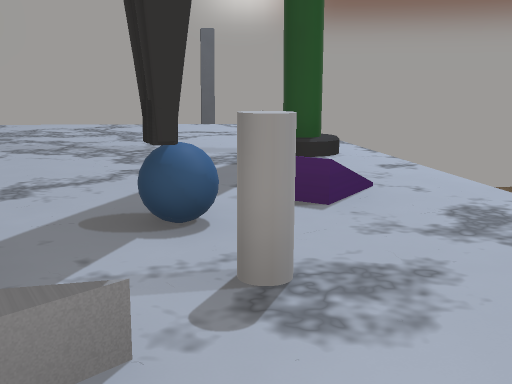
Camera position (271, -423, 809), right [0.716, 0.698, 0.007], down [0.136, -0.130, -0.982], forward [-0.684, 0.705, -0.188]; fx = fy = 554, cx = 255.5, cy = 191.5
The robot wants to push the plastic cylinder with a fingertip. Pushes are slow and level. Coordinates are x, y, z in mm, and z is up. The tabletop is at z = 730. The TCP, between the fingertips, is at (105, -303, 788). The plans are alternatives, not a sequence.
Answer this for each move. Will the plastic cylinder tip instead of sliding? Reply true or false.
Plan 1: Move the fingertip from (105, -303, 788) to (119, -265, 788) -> true
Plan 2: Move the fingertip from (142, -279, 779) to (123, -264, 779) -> true
